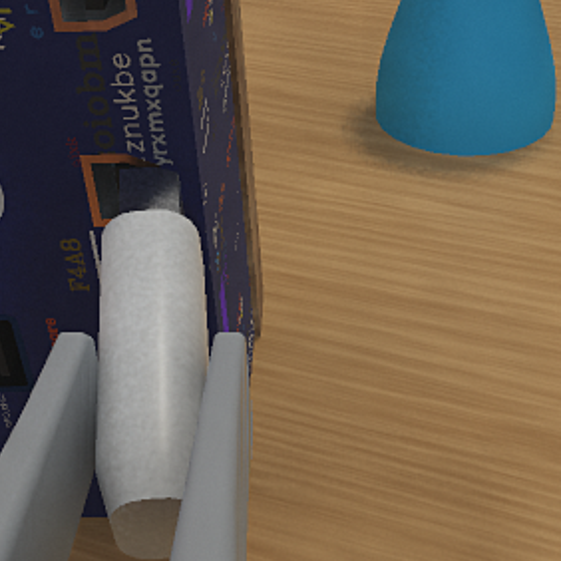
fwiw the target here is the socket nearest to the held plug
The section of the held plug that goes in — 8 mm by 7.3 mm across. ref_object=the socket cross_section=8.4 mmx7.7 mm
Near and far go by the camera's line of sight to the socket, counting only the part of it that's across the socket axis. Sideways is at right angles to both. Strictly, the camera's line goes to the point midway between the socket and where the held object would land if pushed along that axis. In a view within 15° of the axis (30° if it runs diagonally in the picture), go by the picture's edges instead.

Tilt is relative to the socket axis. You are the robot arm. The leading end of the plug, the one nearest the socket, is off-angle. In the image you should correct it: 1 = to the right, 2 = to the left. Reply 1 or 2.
1
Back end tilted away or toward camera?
away
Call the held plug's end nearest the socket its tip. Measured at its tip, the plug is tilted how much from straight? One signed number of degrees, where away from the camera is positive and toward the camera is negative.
-7.6°
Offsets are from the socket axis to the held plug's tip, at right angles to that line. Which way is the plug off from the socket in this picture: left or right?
right
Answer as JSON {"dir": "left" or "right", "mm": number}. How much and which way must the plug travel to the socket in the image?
{"dir": "left", "mm": 3.4}
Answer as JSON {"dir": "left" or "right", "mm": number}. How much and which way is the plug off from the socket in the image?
{"dir": "right", "mm": 3.4}
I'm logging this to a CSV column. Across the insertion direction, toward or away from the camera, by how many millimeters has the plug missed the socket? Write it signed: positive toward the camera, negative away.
1.9
